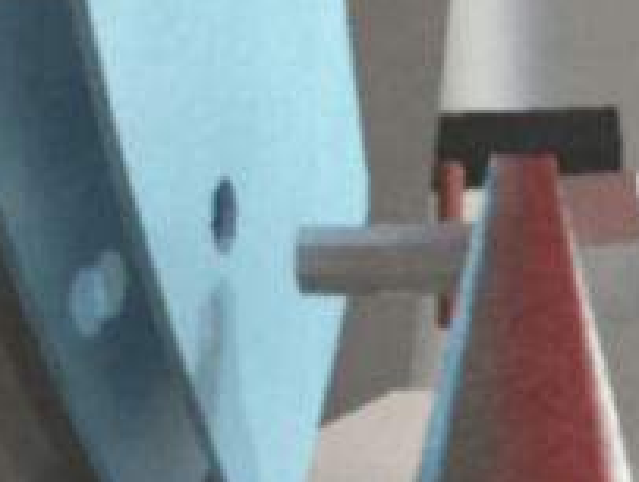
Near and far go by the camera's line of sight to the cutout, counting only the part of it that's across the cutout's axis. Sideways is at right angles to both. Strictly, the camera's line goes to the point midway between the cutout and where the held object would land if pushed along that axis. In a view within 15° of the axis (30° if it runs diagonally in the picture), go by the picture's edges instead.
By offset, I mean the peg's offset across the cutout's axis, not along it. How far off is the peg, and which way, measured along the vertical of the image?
4 mm toward the bottom

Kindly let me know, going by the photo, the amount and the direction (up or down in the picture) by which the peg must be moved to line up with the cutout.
Up, 4 mm

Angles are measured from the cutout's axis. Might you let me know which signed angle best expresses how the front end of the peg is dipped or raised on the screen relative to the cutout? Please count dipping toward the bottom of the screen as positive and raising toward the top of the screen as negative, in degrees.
+2°
